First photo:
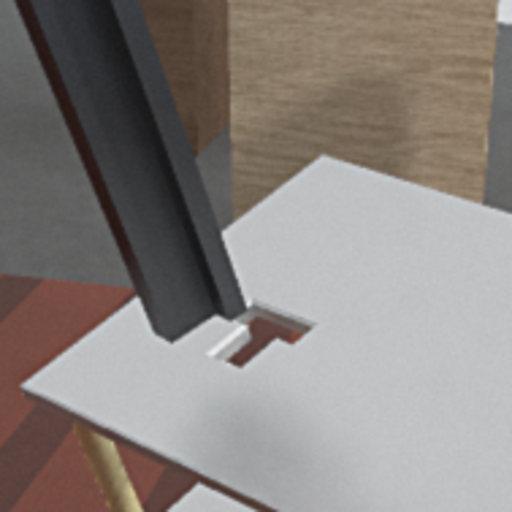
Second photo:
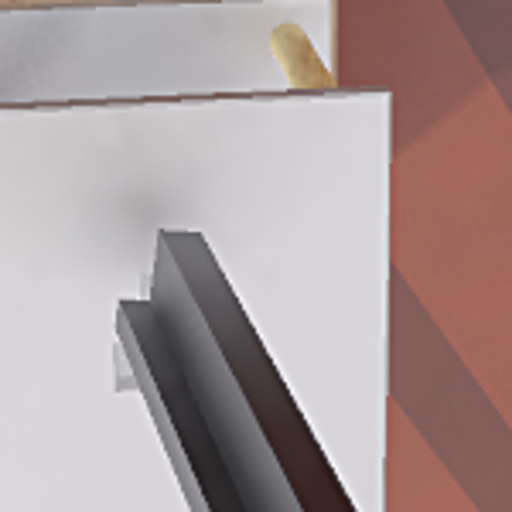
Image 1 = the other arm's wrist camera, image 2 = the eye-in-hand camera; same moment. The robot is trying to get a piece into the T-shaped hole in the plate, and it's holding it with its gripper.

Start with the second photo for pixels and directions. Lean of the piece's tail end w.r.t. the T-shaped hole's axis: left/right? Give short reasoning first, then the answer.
Leading end at (173, 281)
50 mm back along its center line: (268, 473)
If it were straight, that would be at (229, 479)
The difference has a component of 39.3 px right
At about 10.84 px/mm, that's 39.3 / 10.84 = 3.6 mm
Its tail end leans asin(3.6 / 50) = 4° that way, so its leading end points left
Answer: right
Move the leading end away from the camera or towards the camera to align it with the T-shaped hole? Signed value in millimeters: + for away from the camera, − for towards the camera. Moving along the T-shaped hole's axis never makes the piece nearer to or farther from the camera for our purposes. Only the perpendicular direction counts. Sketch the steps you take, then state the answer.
The second photo: leading end at (173, 281), T-shaped hole at (174, 331)
The first photo: leading end at (194, 318), T-shaped hole at (254, 335)
Let g be the gap along the axis, d the offset away from the second photo's camera, and s the offset to the right in the second photo
s ≈ 1.4 mm
In the second photo it looks -5.4 mm out along the axis: 0.4 g + 0.92 d - 0.01 s = -5.4
In the first photo it looks 4.7 mm out along the axis: 0.81 g + 0.45 d + 0.37 s = 4.7
Solving: g = 11.1 mm, d = -10.7 mm
Answer: 10.7
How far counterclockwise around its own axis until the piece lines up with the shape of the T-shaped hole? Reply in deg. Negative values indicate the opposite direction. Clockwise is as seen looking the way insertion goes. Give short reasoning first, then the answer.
Across its leading end, its midline runs from (120, 277) to (225, 284)
Matched to the T-shaped hole, that would run from (120, 285) to (225, 276)
So it's rolled about 9° clockwise
Answer: 9
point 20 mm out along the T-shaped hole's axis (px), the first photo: (223, 228)
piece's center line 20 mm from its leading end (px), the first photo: (148, 200)
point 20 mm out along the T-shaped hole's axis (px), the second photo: (193, 400)
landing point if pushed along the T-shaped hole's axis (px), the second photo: (163, 246)
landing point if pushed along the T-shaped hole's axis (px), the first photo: (213, 375)
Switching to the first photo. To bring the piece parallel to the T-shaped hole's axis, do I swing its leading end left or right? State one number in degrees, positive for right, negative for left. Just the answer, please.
-3
